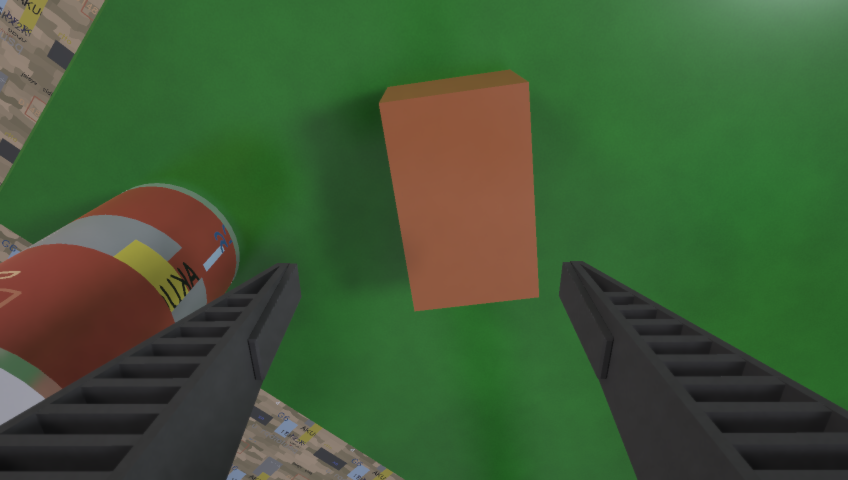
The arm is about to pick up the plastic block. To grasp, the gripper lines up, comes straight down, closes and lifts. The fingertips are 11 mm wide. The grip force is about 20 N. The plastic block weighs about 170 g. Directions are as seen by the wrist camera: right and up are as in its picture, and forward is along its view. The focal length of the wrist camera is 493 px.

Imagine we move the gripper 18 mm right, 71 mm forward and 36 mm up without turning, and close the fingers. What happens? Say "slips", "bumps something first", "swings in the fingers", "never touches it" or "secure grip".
secure grip

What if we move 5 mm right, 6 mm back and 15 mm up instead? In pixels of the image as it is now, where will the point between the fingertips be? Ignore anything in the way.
[446, 223]

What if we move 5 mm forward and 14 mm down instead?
[429, 327]

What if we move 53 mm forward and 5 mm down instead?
[428, 282]

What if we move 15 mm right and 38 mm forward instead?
[469, 270]

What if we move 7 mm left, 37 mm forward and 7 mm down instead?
[407, 289]

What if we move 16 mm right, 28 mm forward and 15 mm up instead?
[476, 229]

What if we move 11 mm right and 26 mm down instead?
[467, 372]
